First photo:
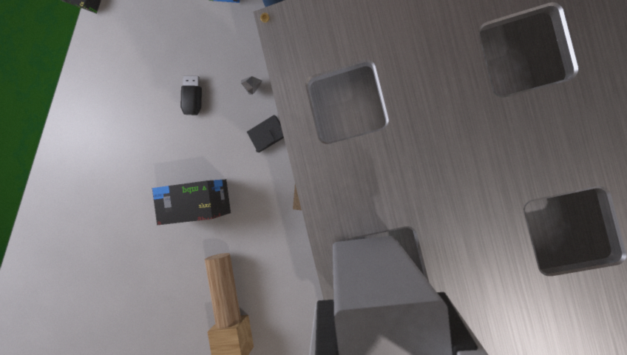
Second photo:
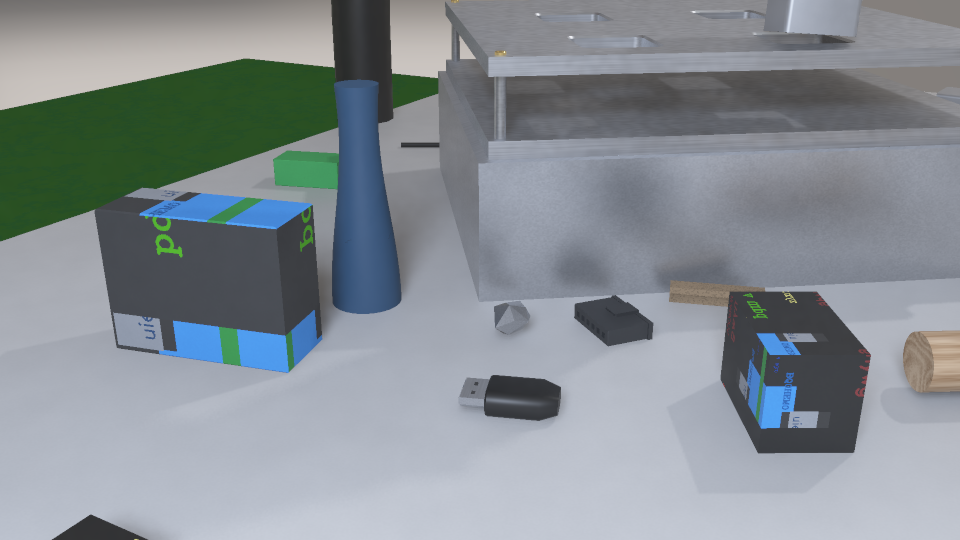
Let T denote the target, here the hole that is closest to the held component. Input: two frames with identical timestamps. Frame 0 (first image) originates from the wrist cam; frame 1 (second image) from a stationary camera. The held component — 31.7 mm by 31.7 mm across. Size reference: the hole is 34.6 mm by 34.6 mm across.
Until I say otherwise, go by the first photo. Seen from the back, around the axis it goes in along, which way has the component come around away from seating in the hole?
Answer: Clockwise
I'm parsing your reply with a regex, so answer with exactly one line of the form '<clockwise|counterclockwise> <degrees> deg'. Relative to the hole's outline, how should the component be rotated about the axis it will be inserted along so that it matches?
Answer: counterclockwise 7 deg
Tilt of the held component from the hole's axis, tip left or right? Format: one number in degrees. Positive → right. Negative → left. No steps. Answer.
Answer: -7
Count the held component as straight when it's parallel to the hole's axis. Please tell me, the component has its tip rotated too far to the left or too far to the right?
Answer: Too far to the left.
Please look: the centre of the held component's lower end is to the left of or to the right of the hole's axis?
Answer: left
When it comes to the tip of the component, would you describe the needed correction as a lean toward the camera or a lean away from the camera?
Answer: Away
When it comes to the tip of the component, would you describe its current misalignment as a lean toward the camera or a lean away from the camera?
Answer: Toward
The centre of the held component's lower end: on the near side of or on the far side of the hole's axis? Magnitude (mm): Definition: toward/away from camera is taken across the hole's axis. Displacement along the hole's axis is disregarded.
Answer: far side, 0.2 mm
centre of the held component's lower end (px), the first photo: x=367, y=269
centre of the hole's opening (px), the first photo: x=386, y=267
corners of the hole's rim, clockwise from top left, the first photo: x=345, y=240, x=413, y=226, x=430, y=294, x=361, y=306
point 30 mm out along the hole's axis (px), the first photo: x=390, y=288
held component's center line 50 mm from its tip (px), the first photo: x=383, y=321
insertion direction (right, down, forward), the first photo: [0.17, -0.03, 0.98]
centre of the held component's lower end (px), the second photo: x=808, y=33
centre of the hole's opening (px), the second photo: x=801, y=37
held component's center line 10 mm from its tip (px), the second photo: x=812, y=10
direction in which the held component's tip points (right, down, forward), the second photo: [-0.06, 0.96, 0.26]
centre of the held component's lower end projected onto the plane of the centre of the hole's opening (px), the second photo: x=807, y=40
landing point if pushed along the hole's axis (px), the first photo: x=367, y=267
